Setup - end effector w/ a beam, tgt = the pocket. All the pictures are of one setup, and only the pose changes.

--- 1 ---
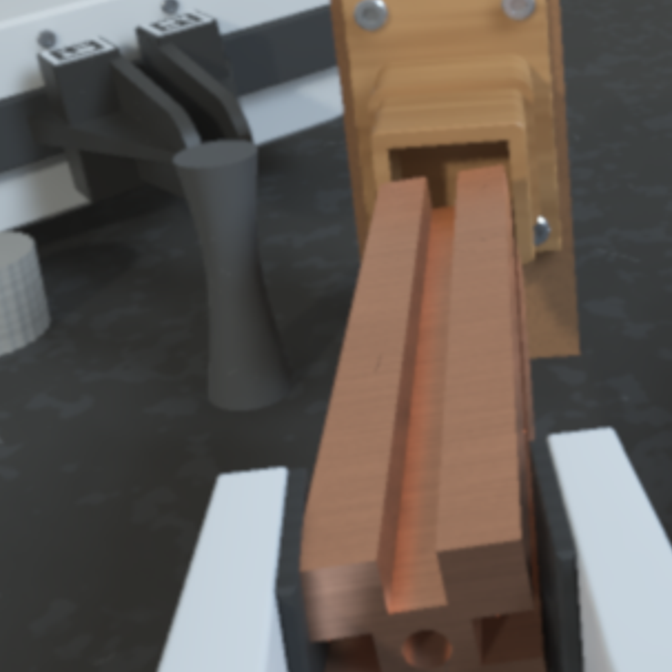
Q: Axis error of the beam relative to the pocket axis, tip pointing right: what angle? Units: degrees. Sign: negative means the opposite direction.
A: 0
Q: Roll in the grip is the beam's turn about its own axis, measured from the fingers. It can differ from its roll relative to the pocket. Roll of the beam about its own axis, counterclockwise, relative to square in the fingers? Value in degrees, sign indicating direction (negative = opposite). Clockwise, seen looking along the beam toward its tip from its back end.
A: 5
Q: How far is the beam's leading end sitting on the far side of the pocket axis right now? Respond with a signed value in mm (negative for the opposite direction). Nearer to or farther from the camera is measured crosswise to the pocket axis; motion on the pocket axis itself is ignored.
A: -0.1
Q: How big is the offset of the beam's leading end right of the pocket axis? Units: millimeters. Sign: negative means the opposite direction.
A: 0.3
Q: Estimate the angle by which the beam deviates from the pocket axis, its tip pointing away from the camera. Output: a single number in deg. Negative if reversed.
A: 0
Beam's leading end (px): [452, 231]
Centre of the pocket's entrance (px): [453, 200]
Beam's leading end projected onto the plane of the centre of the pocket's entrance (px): [454, 200]
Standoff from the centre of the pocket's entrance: 14.2 mm

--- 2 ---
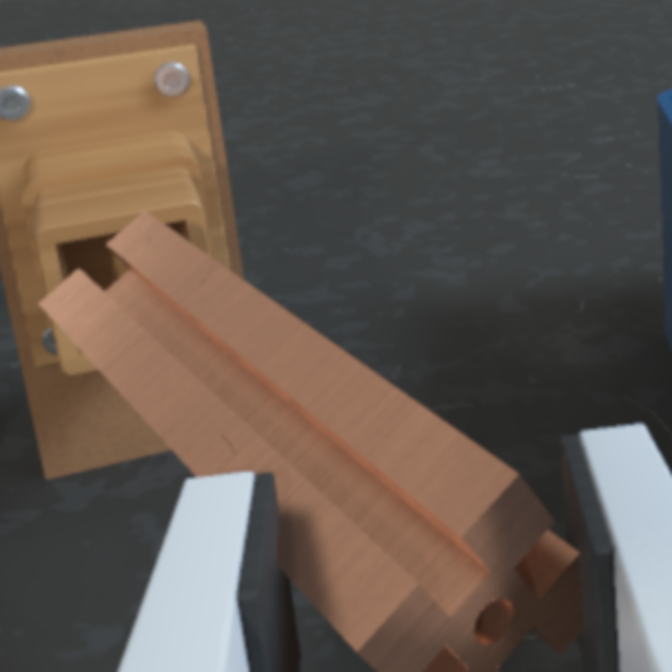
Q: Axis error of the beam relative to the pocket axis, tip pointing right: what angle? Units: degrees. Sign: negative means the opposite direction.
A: -15
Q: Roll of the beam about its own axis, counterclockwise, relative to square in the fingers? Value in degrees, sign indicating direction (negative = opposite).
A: 29
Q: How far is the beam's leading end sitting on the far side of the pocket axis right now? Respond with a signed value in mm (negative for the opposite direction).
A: -5.2
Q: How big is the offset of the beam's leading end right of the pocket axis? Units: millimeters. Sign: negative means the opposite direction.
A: -0.1
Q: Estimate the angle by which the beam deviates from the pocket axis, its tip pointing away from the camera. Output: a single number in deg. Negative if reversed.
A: 0
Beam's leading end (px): [134, 301]
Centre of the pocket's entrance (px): [132, 289]
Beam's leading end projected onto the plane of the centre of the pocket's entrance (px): [126, 260]
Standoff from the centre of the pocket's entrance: 17.9 mm

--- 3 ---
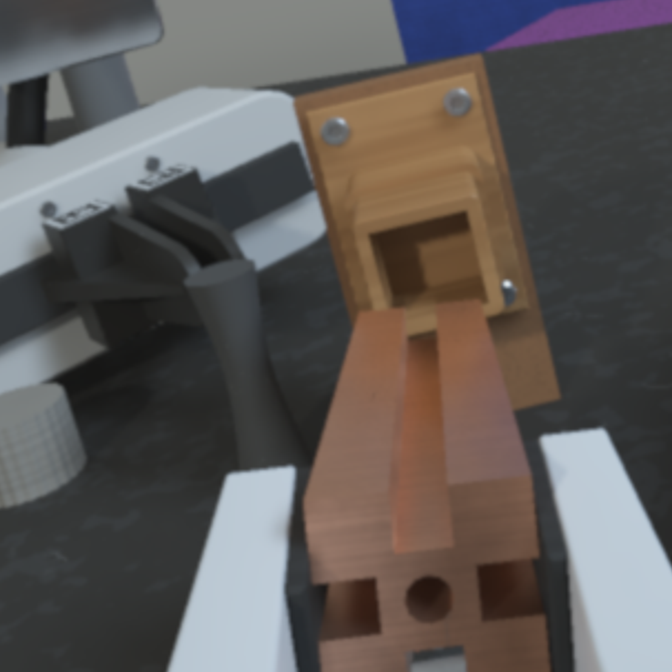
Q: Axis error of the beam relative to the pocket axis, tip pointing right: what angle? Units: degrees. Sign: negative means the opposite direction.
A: 1
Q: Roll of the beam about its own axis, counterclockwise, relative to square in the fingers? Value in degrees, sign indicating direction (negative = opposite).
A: 0
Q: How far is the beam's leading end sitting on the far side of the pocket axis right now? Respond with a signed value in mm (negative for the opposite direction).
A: 0.3
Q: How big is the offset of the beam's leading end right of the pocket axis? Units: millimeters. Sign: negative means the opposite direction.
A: -2.3
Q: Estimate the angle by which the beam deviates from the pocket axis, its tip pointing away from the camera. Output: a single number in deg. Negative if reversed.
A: 10
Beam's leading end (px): [425, 365]
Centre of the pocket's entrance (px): [429, 269]
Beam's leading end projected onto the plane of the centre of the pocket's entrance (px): [418, 271]
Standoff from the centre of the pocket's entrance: 51.1 mm

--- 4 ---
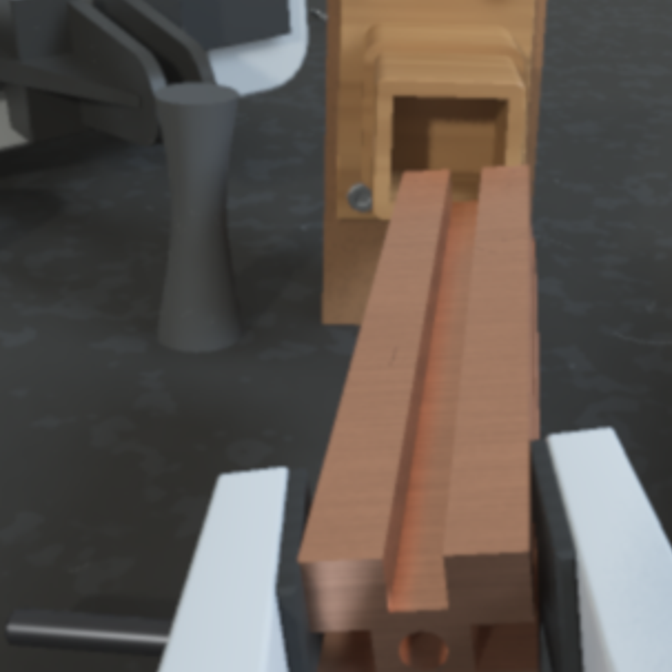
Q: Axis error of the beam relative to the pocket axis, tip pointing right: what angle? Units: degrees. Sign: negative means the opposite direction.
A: 7
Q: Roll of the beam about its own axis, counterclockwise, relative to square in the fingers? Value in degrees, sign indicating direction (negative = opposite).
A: 0
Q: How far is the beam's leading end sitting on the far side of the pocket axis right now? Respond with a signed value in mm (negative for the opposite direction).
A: 4.9
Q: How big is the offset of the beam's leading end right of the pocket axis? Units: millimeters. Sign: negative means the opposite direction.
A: 1.0
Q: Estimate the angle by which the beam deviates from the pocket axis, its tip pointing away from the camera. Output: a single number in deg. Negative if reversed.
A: 0
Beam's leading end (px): [470, 226]
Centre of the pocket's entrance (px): [448, 152]
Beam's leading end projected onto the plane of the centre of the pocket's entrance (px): [459, 176]
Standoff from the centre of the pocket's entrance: 25.3 mm

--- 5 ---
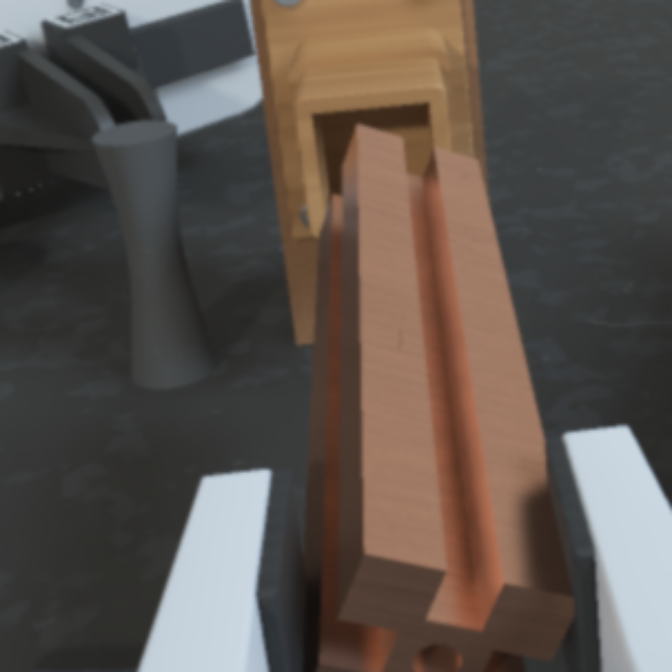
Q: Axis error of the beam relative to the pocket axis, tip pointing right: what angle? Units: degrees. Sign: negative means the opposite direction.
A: 0
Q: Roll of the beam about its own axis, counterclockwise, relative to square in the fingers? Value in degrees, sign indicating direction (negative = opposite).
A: -24
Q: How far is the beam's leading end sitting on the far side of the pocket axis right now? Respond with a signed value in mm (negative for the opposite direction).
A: -2.0
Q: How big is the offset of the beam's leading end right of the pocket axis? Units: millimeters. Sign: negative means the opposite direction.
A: 3.2
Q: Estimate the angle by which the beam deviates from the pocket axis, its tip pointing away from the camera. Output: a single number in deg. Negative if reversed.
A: -6
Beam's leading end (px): [398, 197]
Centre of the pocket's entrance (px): [376, 163]
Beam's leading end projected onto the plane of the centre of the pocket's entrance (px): [394, 151]
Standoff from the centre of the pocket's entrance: 23.9 mm

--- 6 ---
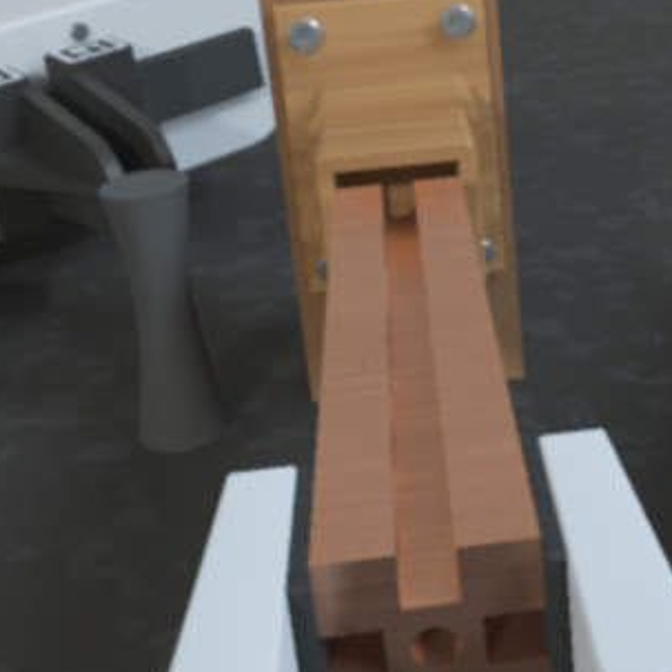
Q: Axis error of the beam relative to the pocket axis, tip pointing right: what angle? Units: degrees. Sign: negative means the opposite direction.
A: 0
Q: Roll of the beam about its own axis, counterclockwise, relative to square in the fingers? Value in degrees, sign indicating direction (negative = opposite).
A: 0
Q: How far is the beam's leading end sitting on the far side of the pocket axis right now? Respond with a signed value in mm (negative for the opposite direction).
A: 0.0
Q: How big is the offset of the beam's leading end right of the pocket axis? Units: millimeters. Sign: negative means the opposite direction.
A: 0.0
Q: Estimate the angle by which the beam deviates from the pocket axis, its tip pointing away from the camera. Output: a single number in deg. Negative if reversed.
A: 0
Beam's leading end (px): [403, 241]
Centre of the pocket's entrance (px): [402, 224]
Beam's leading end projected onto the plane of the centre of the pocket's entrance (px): [402, 224]
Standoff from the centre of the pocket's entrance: 7.4 mm

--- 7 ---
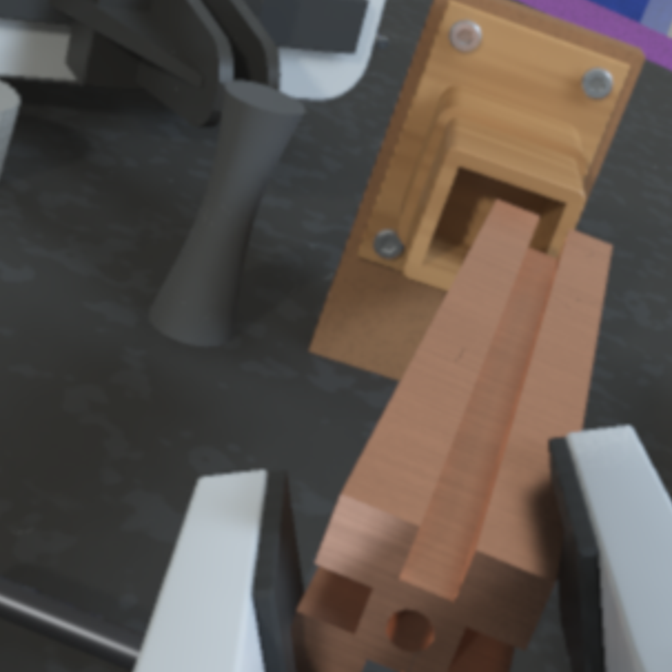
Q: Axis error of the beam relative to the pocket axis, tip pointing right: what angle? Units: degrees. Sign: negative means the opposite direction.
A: 9
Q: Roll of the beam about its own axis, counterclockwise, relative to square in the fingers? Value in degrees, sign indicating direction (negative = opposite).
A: -25
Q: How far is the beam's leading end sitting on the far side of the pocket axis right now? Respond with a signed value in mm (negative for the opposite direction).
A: -0.7
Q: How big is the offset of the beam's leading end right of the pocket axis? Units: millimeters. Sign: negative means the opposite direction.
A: 6.1
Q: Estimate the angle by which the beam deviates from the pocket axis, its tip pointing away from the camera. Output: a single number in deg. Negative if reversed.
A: 4
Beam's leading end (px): [532, 276]
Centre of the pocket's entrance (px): [493, 235]
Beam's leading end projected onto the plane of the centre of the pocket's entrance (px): [526, 229]
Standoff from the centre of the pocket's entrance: 22.5 mm

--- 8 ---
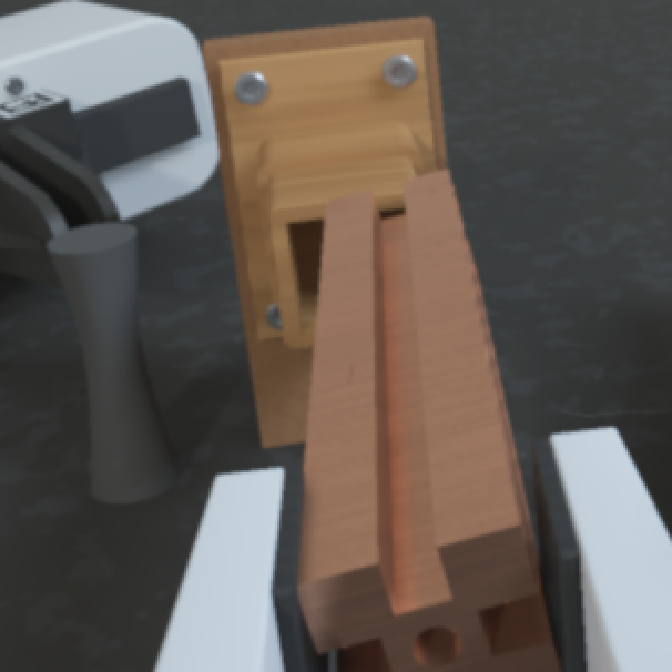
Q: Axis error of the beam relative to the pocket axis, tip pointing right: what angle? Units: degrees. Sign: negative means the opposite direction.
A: 4
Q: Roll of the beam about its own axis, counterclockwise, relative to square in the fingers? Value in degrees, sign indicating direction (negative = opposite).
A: 9
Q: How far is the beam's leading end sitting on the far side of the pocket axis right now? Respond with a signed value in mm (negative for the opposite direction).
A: -8.2
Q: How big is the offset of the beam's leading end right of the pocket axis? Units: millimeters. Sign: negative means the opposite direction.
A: 9.2
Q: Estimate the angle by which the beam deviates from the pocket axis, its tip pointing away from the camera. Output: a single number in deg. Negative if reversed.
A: -1
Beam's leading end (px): [403, 241]
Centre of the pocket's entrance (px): [354, 271]
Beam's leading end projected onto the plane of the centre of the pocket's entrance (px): [396, 215]
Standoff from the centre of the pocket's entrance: 12.7 mm
